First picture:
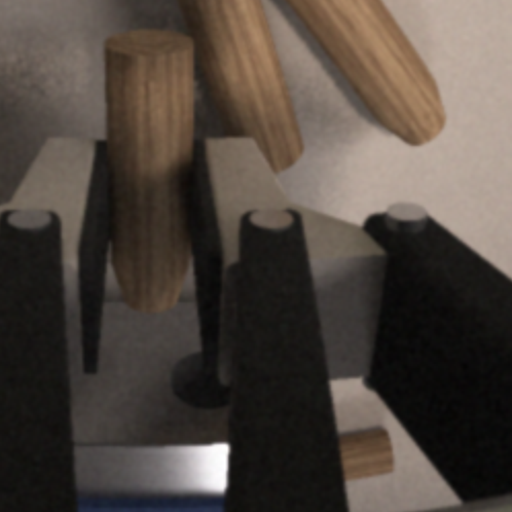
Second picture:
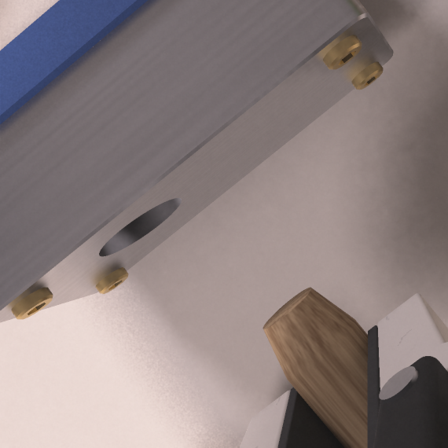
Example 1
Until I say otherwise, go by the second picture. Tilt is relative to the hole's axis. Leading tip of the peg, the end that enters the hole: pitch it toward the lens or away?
Away
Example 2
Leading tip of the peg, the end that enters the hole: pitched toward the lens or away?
Toward the lens
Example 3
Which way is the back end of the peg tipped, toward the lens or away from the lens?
Away from the lens
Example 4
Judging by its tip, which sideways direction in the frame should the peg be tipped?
Right
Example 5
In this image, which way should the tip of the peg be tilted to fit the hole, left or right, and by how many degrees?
Right, 3.4 degrees
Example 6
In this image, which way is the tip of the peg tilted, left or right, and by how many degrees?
Left, 3.4 degrees
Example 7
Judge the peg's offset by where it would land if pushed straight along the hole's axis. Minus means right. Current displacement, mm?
-9.3 mm
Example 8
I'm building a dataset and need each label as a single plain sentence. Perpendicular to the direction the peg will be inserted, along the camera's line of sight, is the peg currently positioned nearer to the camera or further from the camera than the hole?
It is positioned nearer to the camera.
